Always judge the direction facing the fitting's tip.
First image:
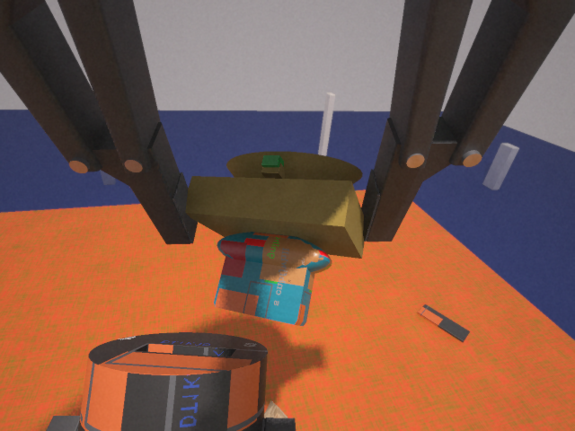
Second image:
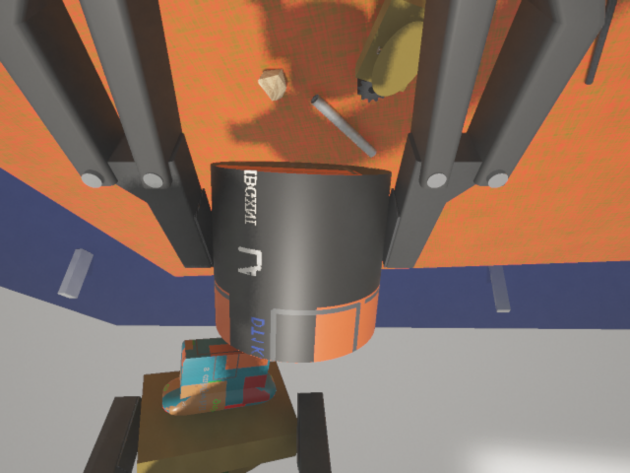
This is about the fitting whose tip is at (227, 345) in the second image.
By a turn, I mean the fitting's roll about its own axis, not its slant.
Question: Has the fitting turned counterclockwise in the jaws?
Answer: yes
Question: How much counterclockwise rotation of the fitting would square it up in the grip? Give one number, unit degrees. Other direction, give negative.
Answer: -20
